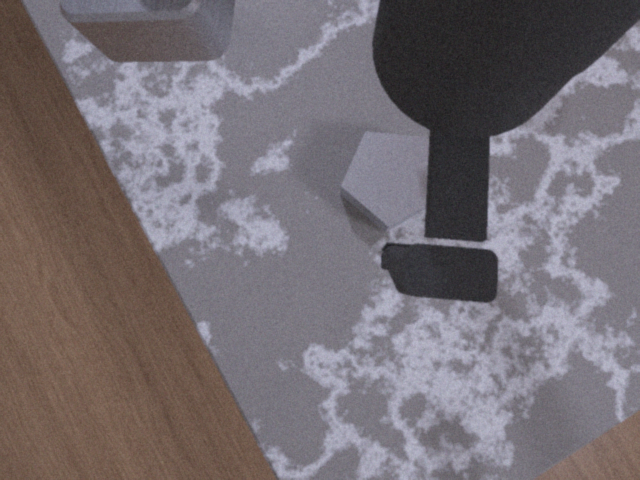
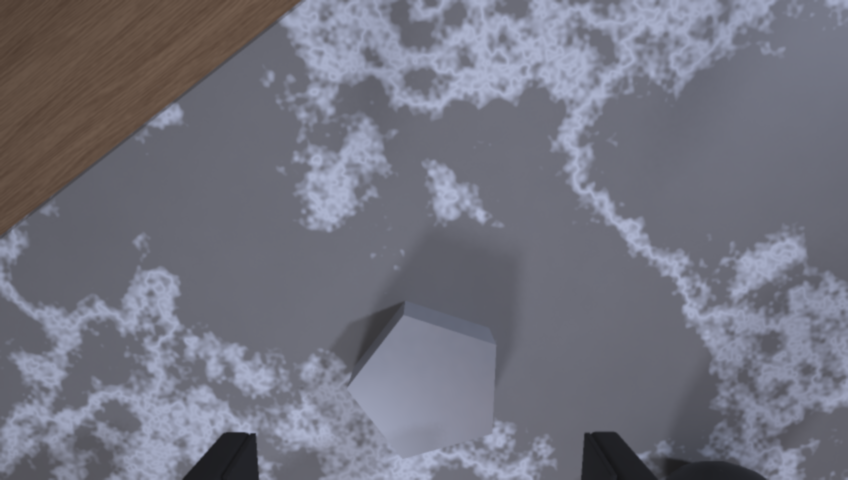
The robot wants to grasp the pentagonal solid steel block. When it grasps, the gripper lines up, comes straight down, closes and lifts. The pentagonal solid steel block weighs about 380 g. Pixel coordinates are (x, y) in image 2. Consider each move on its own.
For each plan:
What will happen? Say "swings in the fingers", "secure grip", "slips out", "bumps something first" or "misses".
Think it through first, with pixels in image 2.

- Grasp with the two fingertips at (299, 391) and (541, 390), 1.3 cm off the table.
Way in: clear.
The fingers overlap it by 0.5 cm from their tips.
Width at the pads: 6.0 cm
Once gripped, the pads press on it head-on.
Weight: about 380 g
Center of mass: (427, 378), 0.3 cm horizontally from the middle of where it's gripped
The pads can hold that.
Answer: secure grip

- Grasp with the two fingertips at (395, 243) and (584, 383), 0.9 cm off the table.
Way in: clear.
The fingers overlap it by 0.9 cm from their tips.
They meet a corner or a slope.
That's too steep for friction to hold.
Answer: slips out
